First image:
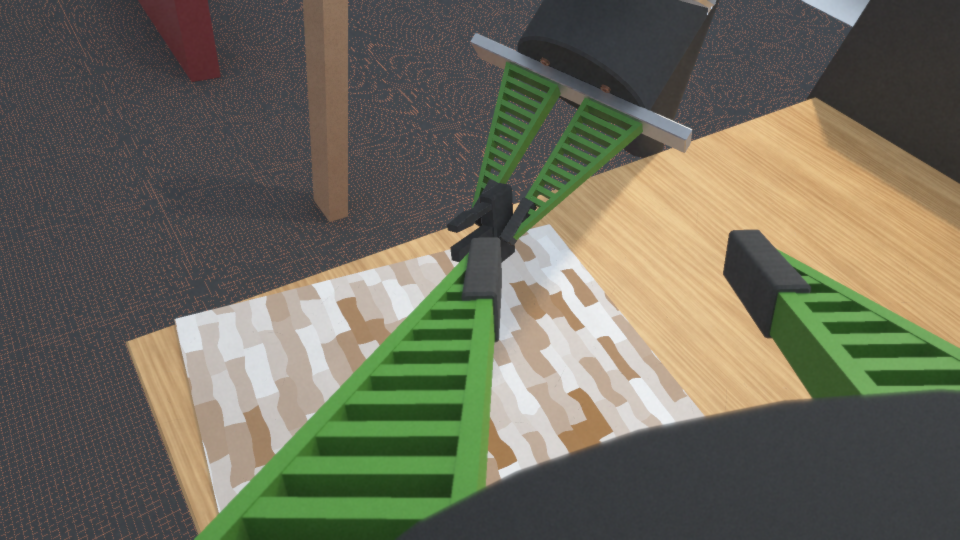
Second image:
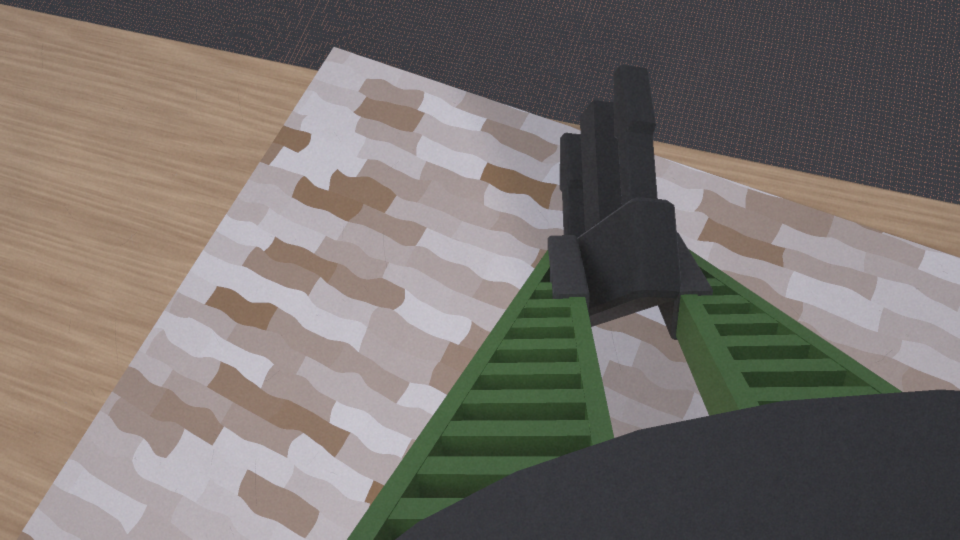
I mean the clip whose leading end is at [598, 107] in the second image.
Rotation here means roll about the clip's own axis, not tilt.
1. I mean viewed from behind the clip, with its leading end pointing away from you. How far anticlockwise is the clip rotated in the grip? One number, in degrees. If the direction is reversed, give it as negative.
-18

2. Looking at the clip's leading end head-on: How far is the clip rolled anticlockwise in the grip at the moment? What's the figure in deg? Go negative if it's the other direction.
18

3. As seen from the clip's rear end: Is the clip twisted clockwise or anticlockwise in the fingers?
clockwise

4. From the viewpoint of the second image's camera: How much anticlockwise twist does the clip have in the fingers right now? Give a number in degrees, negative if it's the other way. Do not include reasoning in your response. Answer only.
-18

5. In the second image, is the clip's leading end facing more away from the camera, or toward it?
away

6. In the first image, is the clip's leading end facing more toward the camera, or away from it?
toward
